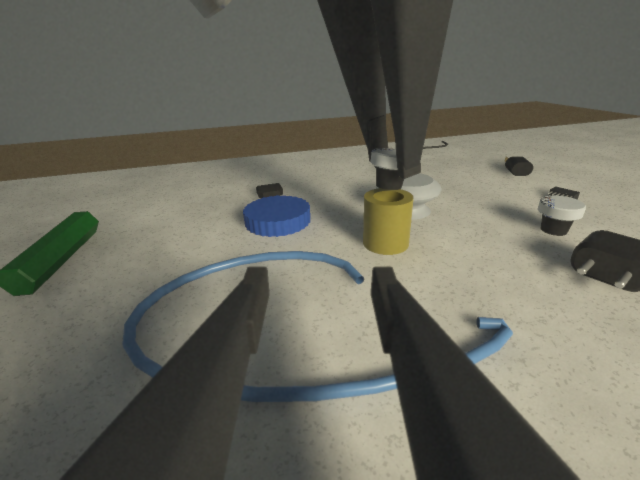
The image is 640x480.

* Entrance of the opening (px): [388, 196]
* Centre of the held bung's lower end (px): [388, 186]
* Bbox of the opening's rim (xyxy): [373, 190, 404, 201]
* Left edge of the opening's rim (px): [373, 195]
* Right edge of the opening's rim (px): [404, 196]
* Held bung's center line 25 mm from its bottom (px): [393, 152]
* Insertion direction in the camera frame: [0.04, 0.88, 0.48]
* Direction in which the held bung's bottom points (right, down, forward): [-0.06, 0.91, 0.42]
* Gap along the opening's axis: 0.0073 m
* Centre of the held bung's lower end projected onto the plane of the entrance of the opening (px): [388, 195]
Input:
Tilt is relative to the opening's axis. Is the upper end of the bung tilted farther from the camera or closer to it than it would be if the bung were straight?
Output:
farther
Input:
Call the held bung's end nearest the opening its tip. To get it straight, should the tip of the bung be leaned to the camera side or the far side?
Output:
Lean it 5° to the far side.
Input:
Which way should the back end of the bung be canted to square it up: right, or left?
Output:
It should be canted left.
